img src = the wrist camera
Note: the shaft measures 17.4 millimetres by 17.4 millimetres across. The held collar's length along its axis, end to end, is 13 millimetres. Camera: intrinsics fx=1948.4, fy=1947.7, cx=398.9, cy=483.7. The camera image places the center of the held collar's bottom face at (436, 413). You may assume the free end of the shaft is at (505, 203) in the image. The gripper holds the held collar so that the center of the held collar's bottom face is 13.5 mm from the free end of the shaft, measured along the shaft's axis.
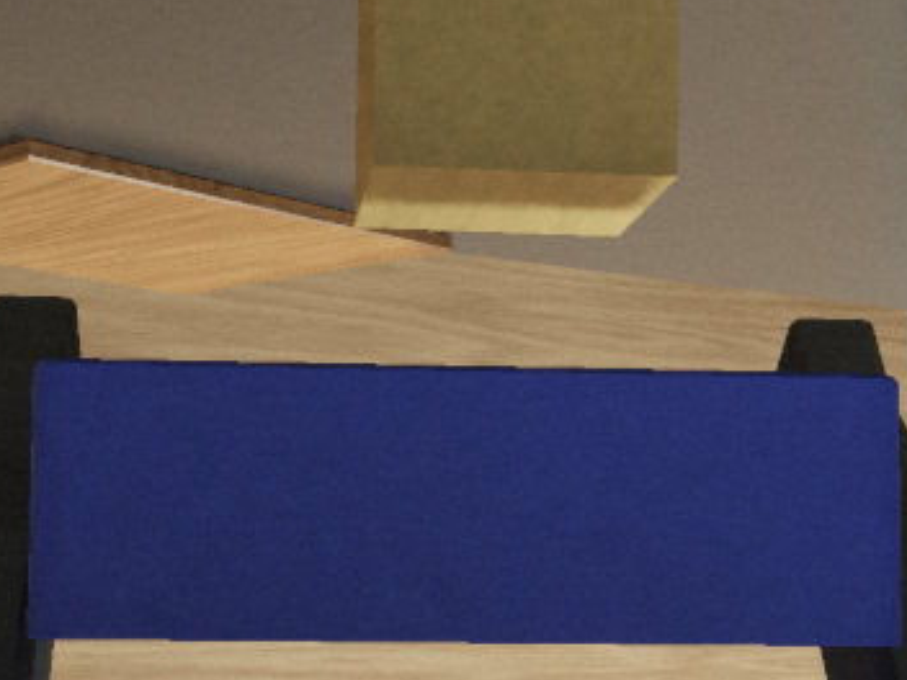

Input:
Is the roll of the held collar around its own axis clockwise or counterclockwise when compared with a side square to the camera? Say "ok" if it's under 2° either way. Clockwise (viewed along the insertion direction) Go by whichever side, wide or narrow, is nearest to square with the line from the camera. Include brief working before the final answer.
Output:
Across its leading end, its midline runs from (71, 407) to (792, 419)
Square to the camera, that would run from (76, 410) to (799, 415)
So it's rolled about 5° clockwise
So: Clockwise
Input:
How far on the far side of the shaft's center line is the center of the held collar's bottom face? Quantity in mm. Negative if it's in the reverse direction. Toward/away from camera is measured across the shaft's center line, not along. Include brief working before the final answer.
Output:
Leading end at (436, 413), shaft at (505, 203)
Gap along the axis ≈ 13.5 mm
Pushed straight on, it lands at (440, 183)
Its miss has a component of 19.3 px to the near side
Scale that way ≈ 3.68 px/mm
Offset = 19.3 / 3.68 = 5.2 mm
So: -5.2
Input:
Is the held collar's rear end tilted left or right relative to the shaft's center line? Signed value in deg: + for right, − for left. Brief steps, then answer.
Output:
Leading end at (436, 413)
10 mm back along its center line: (435, 586)
If it were straight, that would be at (434, 586)
The difference has a component of 1.5 px right
At about 17.39 px/mm, that's 1.5 / 17.39 = 0.1 mm
Its rear end leans asin(0.1 / 10) = 1° that way, so its leading end points left
So: 1
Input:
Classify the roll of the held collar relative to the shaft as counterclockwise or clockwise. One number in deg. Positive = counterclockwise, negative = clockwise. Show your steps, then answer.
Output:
Across its leading end, its midline runs from (71, 407) to (792, 419)
Matched to the shaft, that would run from (71, 406) to (791, 419)
So it's rolled about 1° counterclockwise
So: 1
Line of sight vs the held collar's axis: 84°
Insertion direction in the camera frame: [0.02, -1.00, 0.07]
